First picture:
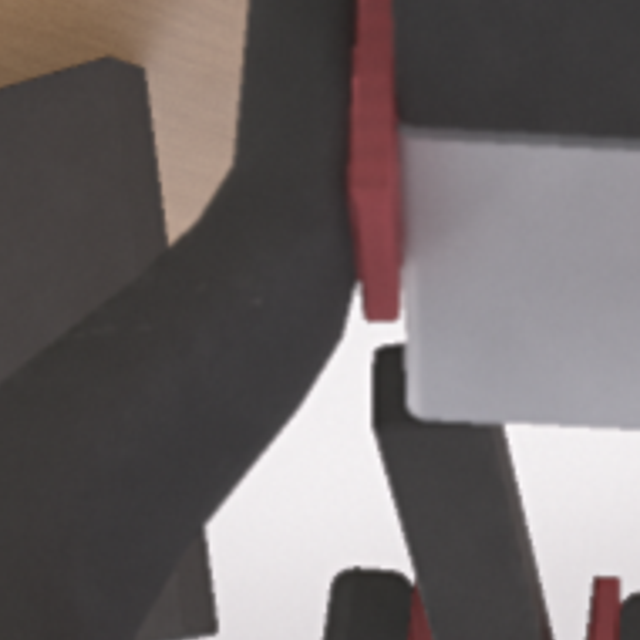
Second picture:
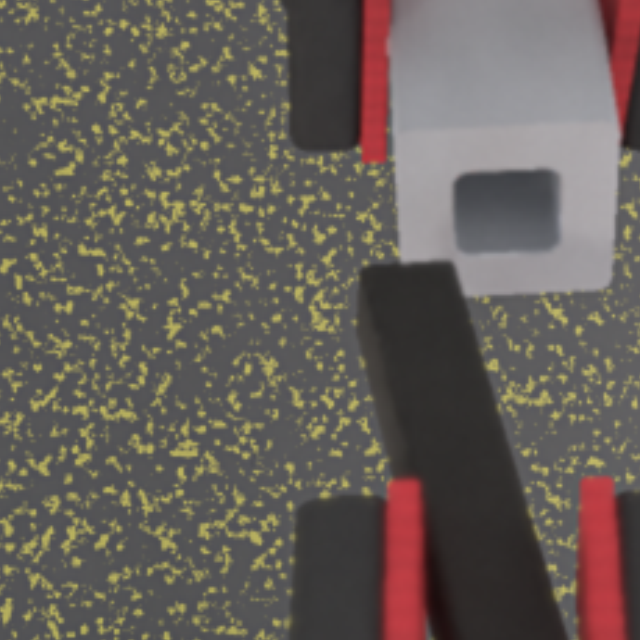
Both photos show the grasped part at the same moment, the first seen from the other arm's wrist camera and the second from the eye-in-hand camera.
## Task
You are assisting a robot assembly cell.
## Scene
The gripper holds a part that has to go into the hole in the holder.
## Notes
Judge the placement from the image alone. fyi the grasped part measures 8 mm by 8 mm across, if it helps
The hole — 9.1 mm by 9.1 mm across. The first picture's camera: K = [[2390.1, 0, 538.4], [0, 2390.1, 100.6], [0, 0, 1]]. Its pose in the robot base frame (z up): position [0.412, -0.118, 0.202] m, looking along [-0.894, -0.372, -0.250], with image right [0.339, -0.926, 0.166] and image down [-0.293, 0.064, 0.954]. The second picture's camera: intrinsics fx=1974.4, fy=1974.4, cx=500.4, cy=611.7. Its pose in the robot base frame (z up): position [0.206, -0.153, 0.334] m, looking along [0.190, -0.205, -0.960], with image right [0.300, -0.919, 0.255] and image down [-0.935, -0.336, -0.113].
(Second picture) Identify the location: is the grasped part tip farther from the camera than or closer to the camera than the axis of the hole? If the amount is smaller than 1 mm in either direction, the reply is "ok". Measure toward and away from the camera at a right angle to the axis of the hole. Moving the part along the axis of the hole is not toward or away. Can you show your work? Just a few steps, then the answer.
The second picture: tip at (404, 296), hole at (507, 213)
The first picture: tip at (427, 378), hole at (562, 313)
Let g be the gap along the axis, d the offset away from the second picture's camera, and s the offset to the right in the second picture
s ≈ -9.2 mm
In the second picture it looks 5.7 mm out along the axis: 0.66 g + 0.75 d + 0.03 s = 5.7
In the first picture it looks 4.6 mm out along the axis: 0.66 g - 0.75 d + 0.06 s = 4.6
Solving: g = 8.4 mm, d = 0.5 mm
=> ok

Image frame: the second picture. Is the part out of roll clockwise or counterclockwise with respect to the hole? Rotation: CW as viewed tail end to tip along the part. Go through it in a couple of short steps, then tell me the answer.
Across its tip, its midline runs from (361, 299) to (446, 292)
Matched to the hole, that would run from (361, 302) to (446, 289)
So it's rolled about 6° clockwise
=> Clockwise

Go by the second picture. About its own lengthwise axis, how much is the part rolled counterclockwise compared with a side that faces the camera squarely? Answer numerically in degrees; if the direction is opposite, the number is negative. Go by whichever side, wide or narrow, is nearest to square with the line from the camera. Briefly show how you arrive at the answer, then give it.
Across its tip, its midline runs from (361, 299) to (446, 292)
Square to the camera, that would run from (362, 307) to (445, 284)
So it's rolled about 15° clockwise
=> -15

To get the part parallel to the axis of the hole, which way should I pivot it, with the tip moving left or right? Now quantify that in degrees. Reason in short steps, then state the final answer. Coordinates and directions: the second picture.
Tip at (404, 296)
30 mm back along its center line: (479, 570)
If it were straight, that would be at (419, 578)
The difference has a component of 60.7 px right
At about 13.58 px/mm, that's 60.7 / 13.58 = 4.5 mm
Its tail end leans asin(4.5 / 30) = 9° that way, so its tip points left
=> Right, 9 degrees

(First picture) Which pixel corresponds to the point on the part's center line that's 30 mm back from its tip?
(493, 631)

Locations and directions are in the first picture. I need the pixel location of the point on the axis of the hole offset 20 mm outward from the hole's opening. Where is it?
(557, 499)

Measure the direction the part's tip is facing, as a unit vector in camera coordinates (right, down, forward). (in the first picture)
[-0.14, -0.72, -0.68]

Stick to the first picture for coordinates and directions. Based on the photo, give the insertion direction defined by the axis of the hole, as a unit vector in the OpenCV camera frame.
[0.01, -0.72, -0.69]

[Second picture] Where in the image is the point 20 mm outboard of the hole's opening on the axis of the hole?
(524, 382)

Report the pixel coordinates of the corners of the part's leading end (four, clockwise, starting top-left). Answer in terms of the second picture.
(363, 266), (449, 259), (443, 324), (359, 331)

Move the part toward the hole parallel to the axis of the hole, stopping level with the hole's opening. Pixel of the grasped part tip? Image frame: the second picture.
(400, 227)

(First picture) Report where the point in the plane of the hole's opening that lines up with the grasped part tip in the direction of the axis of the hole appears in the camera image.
(424, 295)

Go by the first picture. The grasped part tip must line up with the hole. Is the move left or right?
Right

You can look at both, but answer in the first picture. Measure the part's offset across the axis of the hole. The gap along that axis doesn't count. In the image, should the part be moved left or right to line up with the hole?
Right
